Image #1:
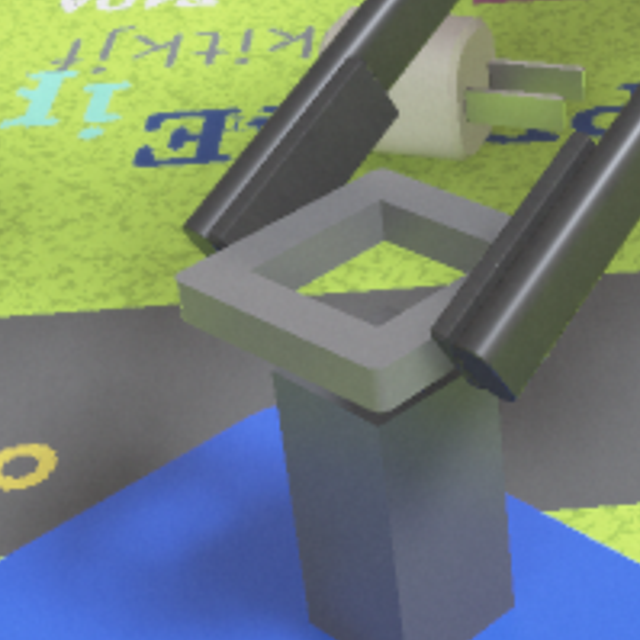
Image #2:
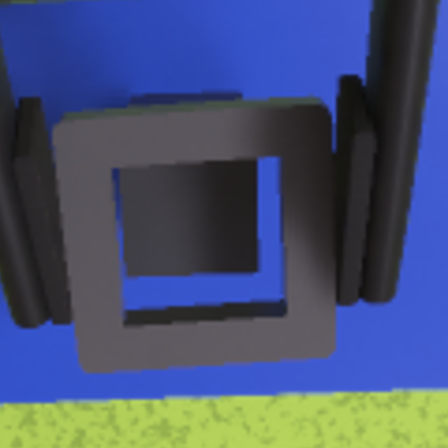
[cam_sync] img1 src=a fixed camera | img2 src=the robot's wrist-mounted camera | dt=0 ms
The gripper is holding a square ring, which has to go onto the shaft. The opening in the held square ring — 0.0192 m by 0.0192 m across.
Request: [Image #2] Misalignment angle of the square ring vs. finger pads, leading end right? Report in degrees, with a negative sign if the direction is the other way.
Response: 0

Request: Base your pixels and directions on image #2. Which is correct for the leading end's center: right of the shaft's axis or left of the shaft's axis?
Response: right

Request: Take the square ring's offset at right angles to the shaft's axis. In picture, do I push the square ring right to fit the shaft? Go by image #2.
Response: No

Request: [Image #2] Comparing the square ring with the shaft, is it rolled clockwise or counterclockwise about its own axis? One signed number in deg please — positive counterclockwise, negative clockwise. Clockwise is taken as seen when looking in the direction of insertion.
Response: +2

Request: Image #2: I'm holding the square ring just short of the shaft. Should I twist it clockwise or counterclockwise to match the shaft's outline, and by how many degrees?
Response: Clockwise, 2 degrees.
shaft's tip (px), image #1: (383, 363)
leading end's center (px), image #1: (383, 302)
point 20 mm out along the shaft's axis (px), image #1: (365, 203)
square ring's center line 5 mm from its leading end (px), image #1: (379, 262)
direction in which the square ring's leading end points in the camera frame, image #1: [0.02, 0.87, 0.48]
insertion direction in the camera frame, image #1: [0.02, 0.87, 0.49]
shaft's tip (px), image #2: (189, 211)
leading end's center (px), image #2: (199, 229)
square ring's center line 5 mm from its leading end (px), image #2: (199, 242)
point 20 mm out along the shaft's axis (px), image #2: (192, 265)
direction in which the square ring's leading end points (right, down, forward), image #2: [-0.04, -0.47, 0.88]
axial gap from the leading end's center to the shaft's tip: 8 mm
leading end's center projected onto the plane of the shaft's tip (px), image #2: (197, 209)
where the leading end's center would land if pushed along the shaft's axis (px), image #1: (390, 365)

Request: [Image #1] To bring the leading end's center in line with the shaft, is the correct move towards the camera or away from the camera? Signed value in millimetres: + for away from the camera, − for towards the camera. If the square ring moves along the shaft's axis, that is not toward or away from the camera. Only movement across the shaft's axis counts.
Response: +1
